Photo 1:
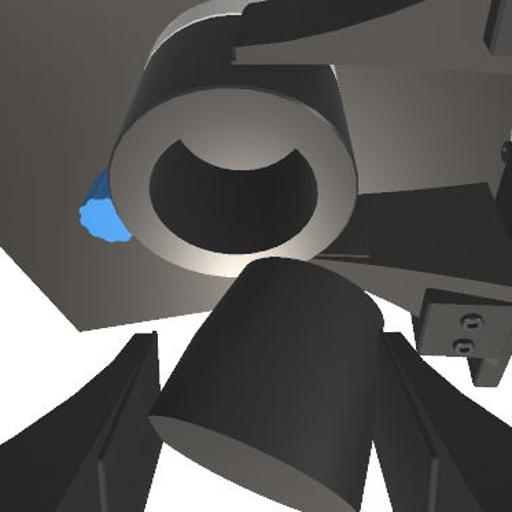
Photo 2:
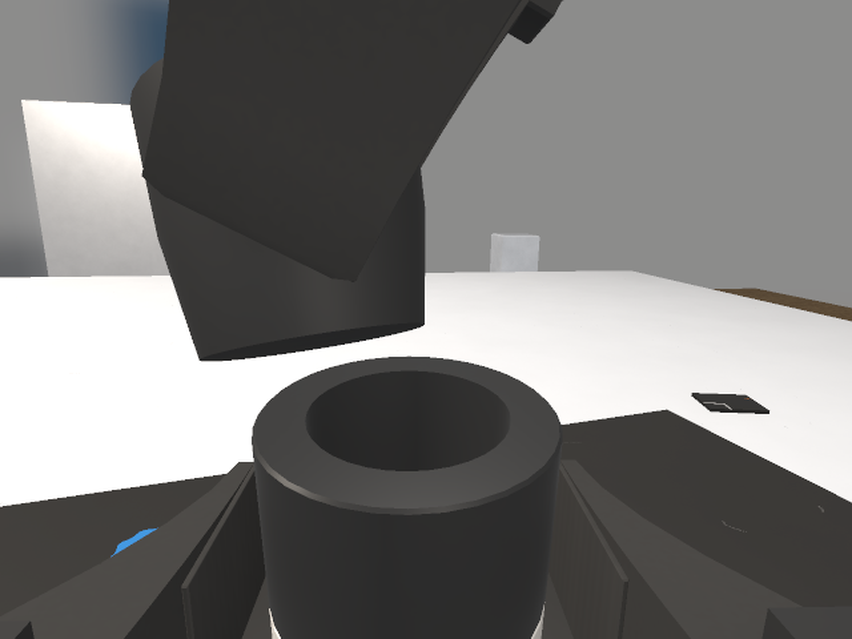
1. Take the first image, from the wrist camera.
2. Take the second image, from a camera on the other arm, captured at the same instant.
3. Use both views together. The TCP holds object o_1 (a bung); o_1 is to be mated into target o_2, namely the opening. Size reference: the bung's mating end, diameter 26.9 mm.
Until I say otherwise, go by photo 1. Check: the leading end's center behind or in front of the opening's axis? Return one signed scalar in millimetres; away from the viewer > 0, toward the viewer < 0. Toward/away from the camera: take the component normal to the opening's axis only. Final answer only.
9
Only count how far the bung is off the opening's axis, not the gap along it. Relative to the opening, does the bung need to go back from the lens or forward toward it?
Forward toward the lens, 9 mm.
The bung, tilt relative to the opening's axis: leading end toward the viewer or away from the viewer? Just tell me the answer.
toward
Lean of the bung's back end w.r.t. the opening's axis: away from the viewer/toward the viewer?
away
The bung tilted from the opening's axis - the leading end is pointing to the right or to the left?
right
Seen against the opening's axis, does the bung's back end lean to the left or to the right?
left
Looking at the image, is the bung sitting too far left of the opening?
No
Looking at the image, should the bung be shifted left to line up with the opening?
Yes
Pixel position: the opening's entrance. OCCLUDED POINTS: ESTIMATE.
x=234, y=196
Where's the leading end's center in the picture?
x=310, y=302
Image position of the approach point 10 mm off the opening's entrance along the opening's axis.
x=230, y=241
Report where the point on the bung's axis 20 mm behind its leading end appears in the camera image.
x=260, y=434
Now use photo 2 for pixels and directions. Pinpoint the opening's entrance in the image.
x=408, y=411
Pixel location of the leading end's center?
x=317, y=343
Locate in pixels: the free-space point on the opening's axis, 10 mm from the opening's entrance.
x=408, y=341
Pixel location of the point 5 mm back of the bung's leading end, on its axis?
x=310, y=295
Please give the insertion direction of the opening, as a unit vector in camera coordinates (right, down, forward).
[-0.01, 0.95, 0.31]
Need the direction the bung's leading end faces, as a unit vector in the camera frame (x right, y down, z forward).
[0.17, 0.98, -0.08]
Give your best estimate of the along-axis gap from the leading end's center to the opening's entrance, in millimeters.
14 mm
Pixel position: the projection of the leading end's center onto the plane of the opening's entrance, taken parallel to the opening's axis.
x=324, y=460
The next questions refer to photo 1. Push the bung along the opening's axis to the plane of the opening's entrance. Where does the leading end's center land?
x=304, y=236
